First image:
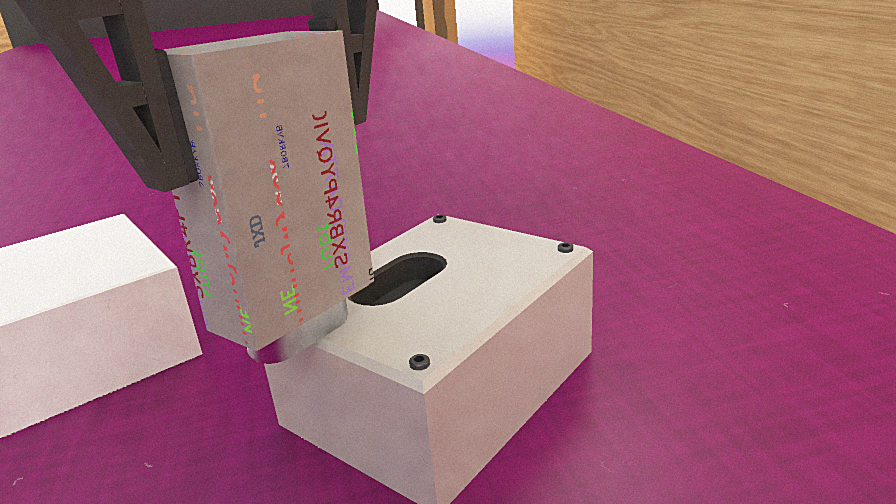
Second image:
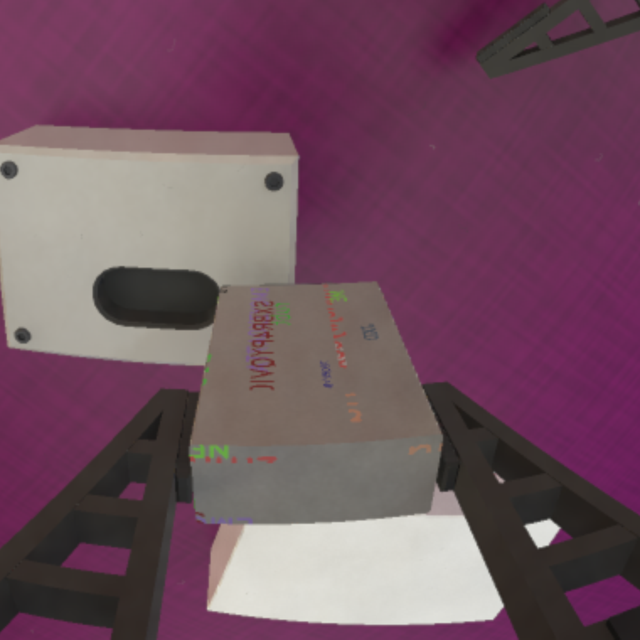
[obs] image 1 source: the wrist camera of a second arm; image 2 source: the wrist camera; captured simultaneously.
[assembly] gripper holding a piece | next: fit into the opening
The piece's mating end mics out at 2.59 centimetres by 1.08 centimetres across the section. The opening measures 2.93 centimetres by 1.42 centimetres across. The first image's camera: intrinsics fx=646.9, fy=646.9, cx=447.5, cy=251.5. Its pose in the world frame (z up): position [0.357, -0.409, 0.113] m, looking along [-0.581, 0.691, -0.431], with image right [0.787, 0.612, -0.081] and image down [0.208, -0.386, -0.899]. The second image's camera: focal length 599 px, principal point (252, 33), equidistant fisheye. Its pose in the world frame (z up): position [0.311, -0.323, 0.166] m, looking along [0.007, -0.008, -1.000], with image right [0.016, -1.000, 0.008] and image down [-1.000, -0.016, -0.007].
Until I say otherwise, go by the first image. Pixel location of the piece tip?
(300, 335)
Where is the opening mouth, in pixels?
(398, 276)
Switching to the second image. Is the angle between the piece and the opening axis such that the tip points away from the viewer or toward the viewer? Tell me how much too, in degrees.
toward, 1 degree
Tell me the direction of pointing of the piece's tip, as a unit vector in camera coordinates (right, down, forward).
[0.03, 0.00, 1.00]
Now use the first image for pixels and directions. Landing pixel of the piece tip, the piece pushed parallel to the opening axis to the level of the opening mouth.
(301, 337)
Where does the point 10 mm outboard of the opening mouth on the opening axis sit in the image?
(393, 242)
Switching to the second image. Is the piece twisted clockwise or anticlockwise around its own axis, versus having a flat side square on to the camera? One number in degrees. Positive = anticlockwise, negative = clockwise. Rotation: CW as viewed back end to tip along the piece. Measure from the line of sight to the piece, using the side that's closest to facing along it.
-5
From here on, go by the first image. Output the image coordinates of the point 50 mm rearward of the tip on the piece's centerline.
(260, 114)
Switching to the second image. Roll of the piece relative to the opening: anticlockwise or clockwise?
anticlockwise
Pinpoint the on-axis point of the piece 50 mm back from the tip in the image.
(311, 431)
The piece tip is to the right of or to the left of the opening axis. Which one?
right
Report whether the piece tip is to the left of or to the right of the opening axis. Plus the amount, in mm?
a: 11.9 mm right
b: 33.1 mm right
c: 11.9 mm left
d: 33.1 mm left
b
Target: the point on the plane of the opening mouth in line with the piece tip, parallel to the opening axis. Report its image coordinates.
(297, 301)
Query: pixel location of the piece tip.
(297, 302)
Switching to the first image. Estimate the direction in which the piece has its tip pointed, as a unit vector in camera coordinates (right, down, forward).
[0.07, 0.91, 0.40]
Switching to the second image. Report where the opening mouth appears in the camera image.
(156, 299)
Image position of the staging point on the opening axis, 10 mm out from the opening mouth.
(150, 317)
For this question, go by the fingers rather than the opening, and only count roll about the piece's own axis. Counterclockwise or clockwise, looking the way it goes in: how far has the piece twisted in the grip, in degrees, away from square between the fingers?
counterclockwise, 2 degrees
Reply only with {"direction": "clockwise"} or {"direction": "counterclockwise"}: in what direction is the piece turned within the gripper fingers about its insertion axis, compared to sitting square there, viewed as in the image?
{"direction": "counterclockwise"}
